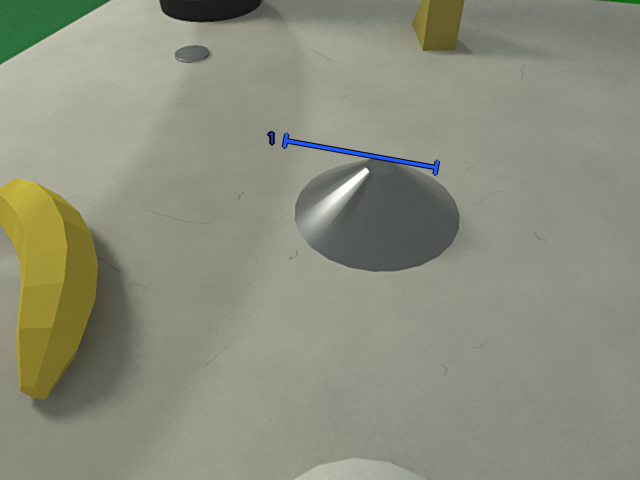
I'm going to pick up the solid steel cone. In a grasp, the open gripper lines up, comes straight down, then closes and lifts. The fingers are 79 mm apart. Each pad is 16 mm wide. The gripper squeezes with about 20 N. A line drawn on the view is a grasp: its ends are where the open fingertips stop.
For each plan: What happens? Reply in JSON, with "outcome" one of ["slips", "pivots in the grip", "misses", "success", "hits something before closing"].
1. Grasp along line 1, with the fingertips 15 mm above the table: {"outcome": "slips"}
